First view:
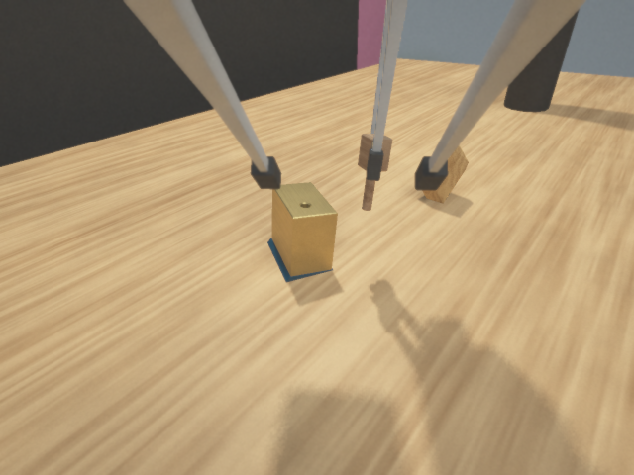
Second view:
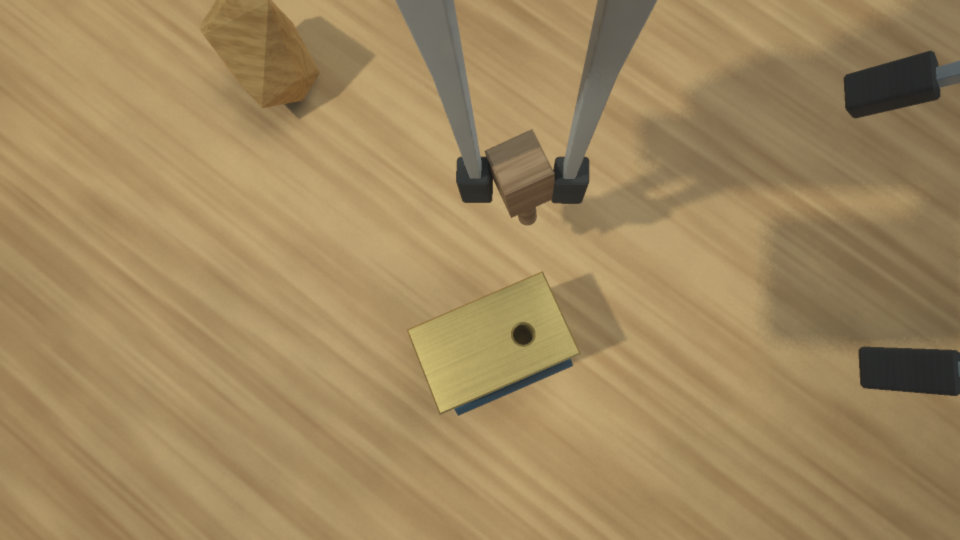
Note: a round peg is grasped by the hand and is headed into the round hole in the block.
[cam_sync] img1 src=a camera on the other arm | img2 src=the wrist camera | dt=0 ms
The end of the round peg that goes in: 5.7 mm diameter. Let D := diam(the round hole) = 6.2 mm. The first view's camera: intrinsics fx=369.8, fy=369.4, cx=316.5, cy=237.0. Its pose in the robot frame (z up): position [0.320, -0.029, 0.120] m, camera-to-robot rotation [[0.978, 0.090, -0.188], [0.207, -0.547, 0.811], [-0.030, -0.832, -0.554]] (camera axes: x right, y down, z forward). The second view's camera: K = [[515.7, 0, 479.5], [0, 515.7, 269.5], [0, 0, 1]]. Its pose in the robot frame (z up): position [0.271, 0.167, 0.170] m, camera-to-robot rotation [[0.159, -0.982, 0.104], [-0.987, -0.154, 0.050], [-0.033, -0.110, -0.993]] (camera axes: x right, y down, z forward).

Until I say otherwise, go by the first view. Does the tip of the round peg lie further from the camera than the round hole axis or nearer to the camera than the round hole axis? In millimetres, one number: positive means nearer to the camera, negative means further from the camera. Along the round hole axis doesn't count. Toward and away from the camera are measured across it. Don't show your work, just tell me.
+0.2
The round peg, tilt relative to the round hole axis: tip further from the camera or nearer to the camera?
nearer
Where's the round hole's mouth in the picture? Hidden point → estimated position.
(305, 204)
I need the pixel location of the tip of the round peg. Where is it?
(366, 209)
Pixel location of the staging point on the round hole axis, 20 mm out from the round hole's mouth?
(307, 173)
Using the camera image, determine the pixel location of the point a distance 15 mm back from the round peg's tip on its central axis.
(369, 184)
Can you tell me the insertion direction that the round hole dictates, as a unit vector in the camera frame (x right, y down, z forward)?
[-0.07, 0.85, 0.52]
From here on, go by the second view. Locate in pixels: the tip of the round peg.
(527, 217)
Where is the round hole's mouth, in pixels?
(523, 334)
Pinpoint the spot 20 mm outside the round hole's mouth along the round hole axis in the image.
(523, 328)
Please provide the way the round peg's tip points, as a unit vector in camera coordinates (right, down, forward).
[0.14, 0.20, 0.97]
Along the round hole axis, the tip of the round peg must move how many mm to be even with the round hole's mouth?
1.5 mm
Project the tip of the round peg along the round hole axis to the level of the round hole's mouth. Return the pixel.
(527, 218)
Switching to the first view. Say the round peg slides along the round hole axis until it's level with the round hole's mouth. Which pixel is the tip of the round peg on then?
(366, 211)
